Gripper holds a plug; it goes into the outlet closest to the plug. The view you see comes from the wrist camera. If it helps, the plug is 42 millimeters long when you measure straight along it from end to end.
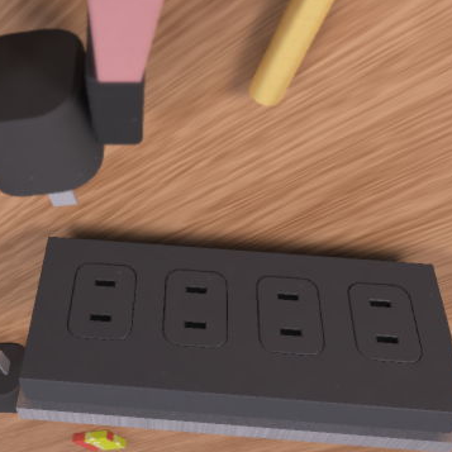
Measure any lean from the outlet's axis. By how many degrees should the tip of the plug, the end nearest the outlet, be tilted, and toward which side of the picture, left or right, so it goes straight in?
10.3° to the left
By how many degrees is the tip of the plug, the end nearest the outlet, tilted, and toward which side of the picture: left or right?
10.3° to the right
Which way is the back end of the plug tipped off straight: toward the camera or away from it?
The back end is tipped away from the camera.
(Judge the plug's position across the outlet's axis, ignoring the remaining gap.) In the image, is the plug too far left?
Yes
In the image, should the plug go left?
No
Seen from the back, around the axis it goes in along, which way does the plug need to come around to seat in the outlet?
Clockwise
